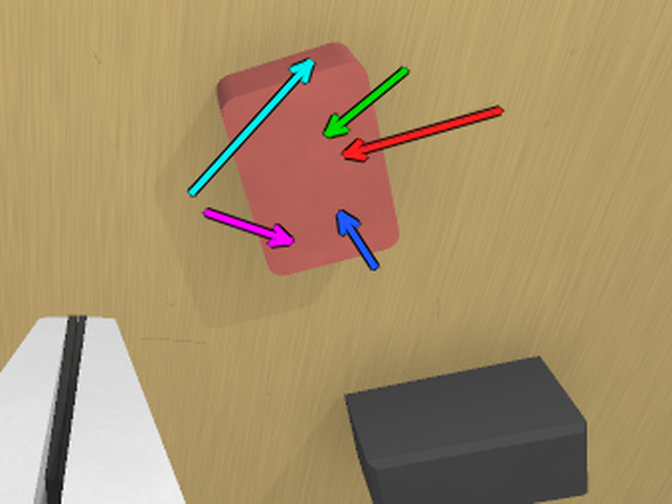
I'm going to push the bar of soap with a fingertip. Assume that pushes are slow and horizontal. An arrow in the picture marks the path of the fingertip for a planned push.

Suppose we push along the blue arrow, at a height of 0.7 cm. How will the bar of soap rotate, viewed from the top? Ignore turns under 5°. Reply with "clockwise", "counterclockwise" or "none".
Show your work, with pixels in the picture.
The push goes from (374, 266) to (341, 214).
In the picture, it goes mostly up.
The center of mass is at (307, 163). Projected to the push's height, it's at (305, 157).
The push's line passes through the center of mass.
Pushing up, through the center of mass, slides it with almost no turn.
Answer: none
